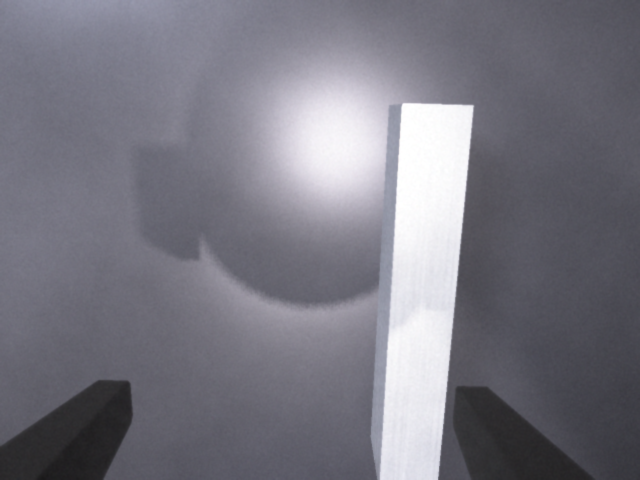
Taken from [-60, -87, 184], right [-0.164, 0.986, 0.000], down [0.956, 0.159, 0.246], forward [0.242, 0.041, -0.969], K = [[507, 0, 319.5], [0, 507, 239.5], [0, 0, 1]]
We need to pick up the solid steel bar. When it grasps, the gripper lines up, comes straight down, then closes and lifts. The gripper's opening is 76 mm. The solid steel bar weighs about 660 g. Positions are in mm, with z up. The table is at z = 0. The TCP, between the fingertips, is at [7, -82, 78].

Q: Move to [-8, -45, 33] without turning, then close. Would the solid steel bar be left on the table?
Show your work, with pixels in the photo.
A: Open fingertips: [302, 299] and [542, 304]
Their height above the table: 33 mm
Way in: clear.
Between the pads: nothing. They close 2 mm short of it.
Answer: Yes
